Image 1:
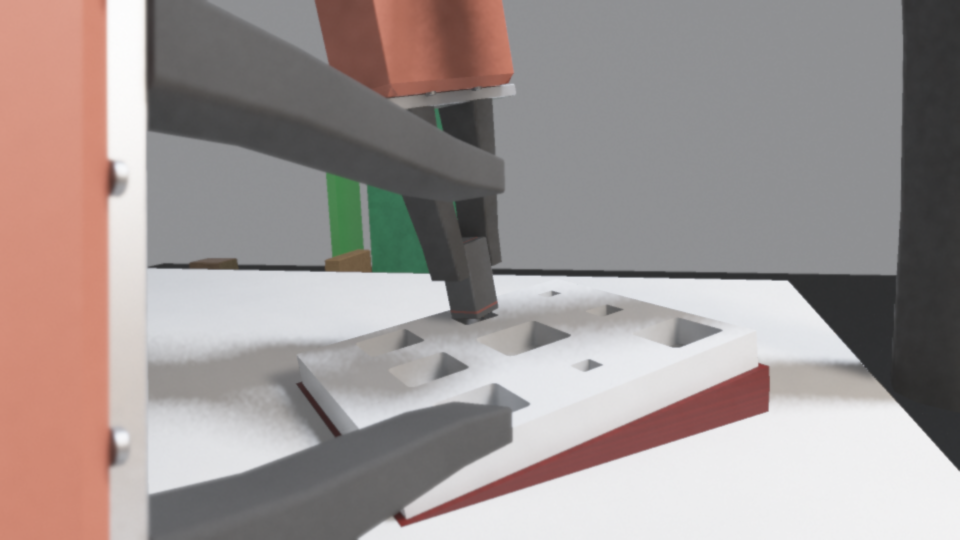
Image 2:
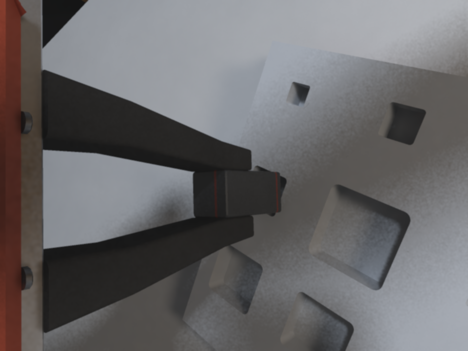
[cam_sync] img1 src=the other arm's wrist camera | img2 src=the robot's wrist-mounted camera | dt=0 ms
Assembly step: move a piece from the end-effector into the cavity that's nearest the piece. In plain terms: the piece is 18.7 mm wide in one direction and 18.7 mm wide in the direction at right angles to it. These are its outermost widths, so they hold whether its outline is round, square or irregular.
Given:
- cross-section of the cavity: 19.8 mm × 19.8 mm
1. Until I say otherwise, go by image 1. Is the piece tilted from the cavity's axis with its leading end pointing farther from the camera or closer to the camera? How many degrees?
closer, 1°
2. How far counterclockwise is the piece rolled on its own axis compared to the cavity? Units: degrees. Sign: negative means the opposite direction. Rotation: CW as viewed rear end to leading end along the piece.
24
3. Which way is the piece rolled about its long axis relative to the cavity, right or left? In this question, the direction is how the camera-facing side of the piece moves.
right
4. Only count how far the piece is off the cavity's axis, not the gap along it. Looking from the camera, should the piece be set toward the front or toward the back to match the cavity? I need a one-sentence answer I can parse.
It should be set toward the back.
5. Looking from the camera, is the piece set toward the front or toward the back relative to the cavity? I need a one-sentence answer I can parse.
It is set toward the front.
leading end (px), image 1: [475, 312]
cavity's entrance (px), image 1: [474, 316]
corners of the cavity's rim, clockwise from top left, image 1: [449, 317], [482, 308], [500, 315], [466, 325]
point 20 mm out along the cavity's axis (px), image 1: [468, 279]
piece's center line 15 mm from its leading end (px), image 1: [470, 285]
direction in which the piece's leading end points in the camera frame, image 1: [0.18, 0.96, 0.22]
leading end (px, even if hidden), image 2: [264, 192]
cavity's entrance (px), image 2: [264, 190]
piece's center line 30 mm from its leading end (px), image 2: [222, 193]
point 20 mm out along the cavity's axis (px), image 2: [239, 190]
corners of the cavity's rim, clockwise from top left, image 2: [255, 164], [287, 179], [273, 217], [242, 201]
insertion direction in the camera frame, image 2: [0.61, 0.03, 0.79]
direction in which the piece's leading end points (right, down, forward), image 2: [0.63, 0.02, 0.77]
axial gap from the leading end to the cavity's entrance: 2 mm
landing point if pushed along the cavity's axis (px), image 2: [267, 192]
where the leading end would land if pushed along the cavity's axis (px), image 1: [476, 317]
